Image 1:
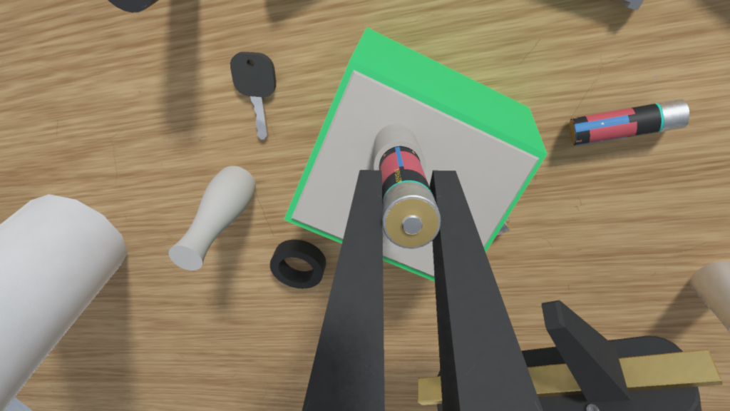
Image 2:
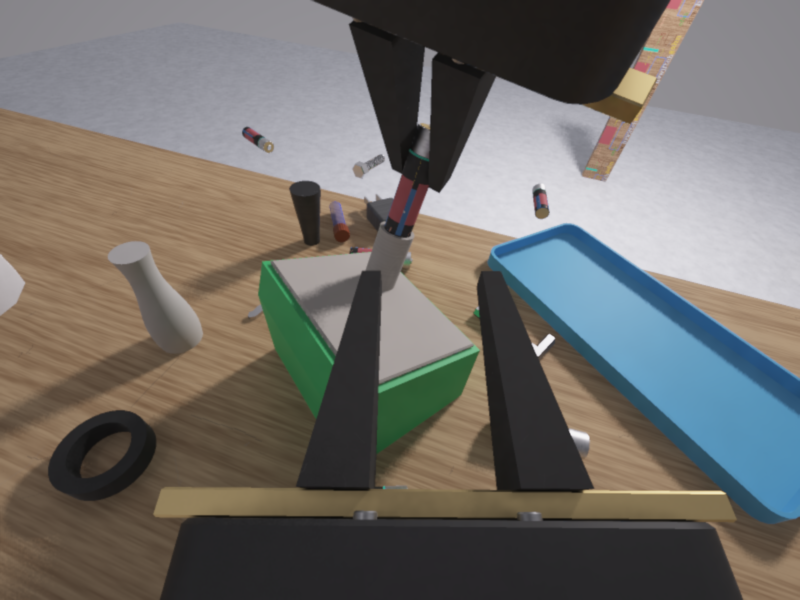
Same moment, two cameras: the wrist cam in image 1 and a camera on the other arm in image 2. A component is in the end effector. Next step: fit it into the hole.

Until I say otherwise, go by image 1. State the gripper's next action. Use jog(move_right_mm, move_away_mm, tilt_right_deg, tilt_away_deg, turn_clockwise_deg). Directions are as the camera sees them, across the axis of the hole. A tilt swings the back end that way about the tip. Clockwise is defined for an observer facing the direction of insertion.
jog(0.0, 0.1, 0, 0, 0)
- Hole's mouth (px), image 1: [399, 166]
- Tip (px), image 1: [399, 166]
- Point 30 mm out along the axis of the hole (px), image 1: [406, 195]
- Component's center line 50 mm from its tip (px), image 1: [411, 223]
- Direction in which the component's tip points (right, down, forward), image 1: [0.01, -0.36, 0.93]
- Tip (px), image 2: [397, 229]
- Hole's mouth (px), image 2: [397, 230]
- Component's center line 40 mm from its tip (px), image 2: [425, 151]
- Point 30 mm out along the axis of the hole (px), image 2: [417, 173]
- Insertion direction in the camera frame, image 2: [-0.32, 0.77, 0.55]
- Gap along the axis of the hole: 0.2 mm
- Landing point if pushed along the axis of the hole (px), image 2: [397, 230]
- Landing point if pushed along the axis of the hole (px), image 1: [399, 166]
